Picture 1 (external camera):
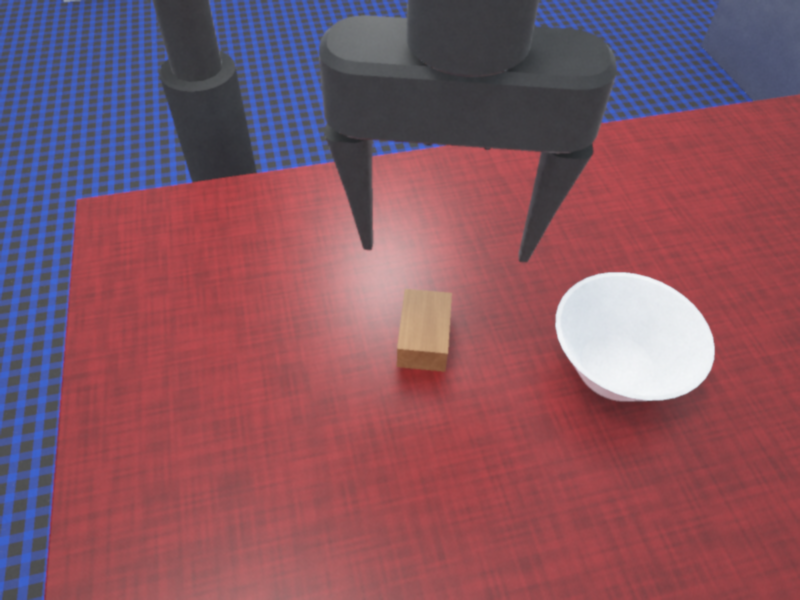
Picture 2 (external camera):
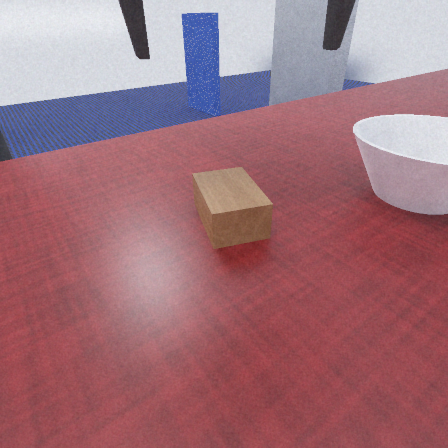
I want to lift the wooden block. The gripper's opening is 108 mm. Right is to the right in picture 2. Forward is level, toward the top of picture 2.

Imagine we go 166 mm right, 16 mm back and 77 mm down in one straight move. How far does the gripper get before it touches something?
About 154 mm
